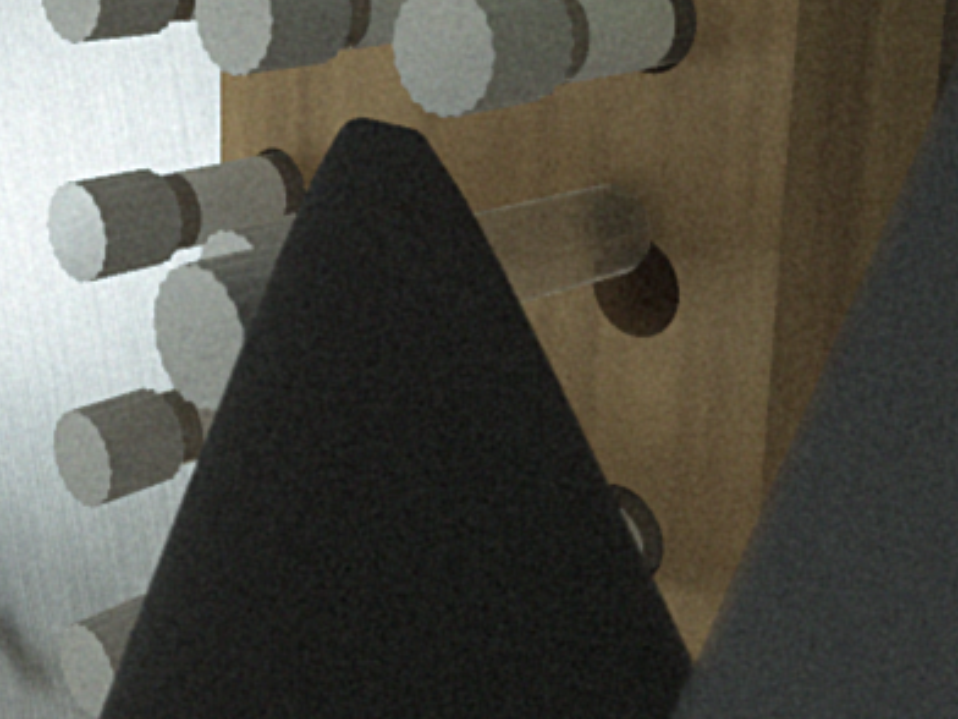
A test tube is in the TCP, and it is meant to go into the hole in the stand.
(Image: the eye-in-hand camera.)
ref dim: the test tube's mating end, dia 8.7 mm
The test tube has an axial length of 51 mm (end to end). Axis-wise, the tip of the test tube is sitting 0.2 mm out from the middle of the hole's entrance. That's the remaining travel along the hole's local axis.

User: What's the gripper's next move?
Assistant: Shift the test tube 5.8 mm down in the image. Then guide it straight in.
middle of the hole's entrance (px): (634, 286)
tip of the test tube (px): (617, 227)
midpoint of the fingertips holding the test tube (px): (349, 267)
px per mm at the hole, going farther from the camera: 8.4
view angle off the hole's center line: 38°
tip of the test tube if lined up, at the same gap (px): (633, 286)
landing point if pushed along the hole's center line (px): (618, 227)
